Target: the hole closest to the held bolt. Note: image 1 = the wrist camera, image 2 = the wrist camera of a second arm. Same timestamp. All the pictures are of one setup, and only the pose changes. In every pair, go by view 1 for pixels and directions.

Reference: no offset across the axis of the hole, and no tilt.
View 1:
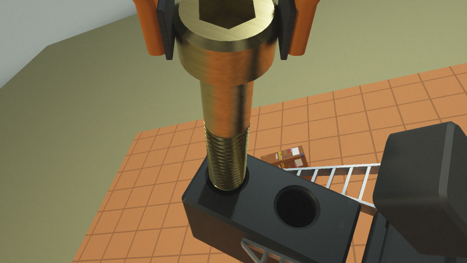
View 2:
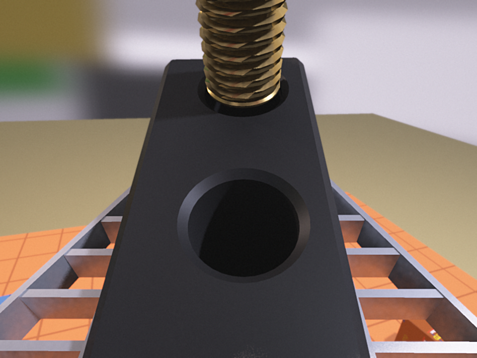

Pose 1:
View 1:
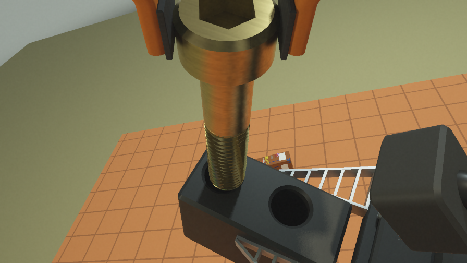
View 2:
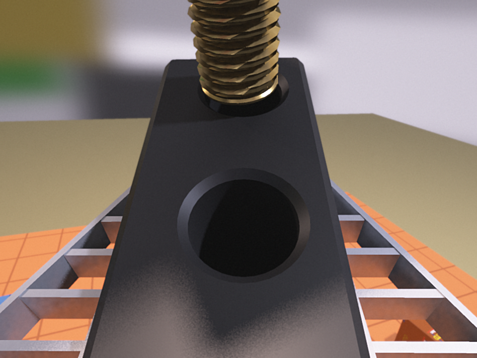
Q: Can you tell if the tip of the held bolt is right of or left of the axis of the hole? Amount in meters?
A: right, 0.0023 m
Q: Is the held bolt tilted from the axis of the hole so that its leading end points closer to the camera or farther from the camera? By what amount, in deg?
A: farther, 1°
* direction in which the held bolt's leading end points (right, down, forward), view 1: [-0.01, 0.54, 0.84]

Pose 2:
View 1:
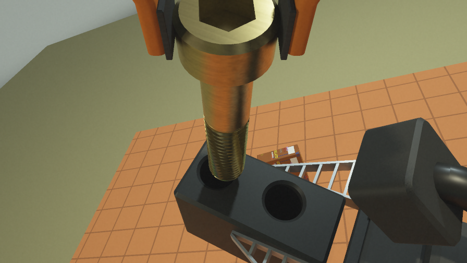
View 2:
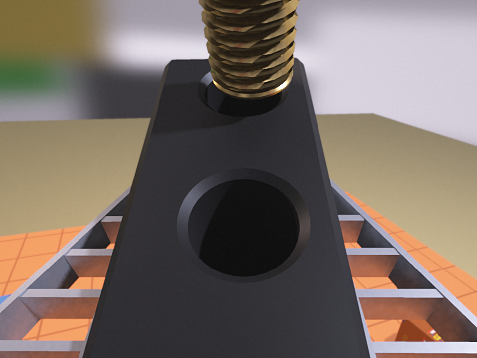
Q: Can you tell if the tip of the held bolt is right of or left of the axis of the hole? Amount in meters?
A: right, 0.0052 m
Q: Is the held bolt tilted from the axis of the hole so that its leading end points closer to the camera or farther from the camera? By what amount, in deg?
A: farther, 3°
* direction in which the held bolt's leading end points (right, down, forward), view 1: [-0.02, 0.50, 0.87]

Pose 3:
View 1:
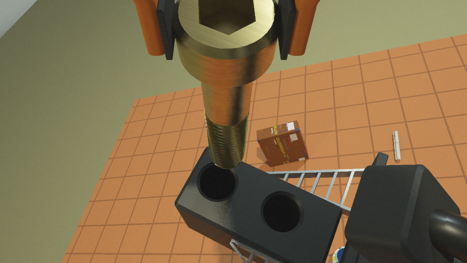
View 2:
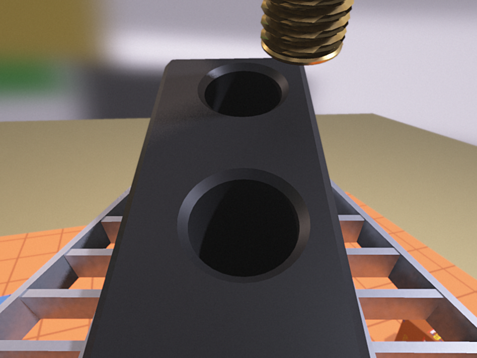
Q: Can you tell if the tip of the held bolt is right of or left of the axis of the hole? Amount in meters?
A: right, 0.0062 m
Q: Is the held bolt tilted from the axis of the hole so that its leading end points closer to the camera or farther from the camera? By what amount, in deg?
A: 0°
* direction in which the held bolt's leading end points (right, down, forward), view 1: [-0.01, 0.43, 0.90]

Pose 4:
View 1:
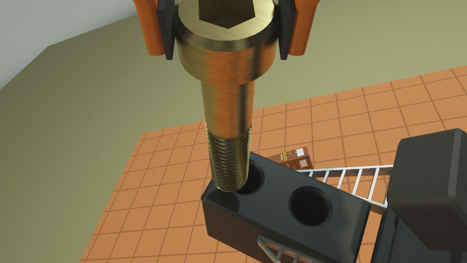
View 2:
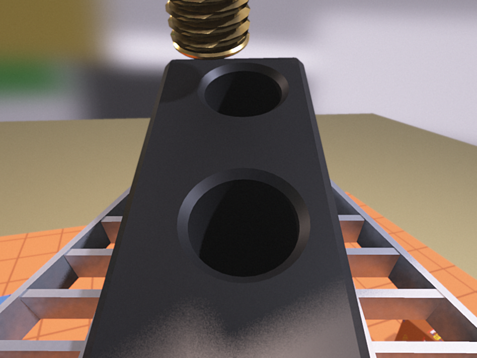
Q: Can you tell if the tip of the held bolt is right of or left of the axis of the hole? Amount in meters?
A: left, 0.0080 m
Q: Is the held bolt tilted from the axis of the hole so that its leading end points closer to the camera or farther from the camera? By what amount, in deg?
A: 0°
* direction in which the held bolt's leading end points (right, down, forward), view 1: [0.00, 0.55, 0.83]
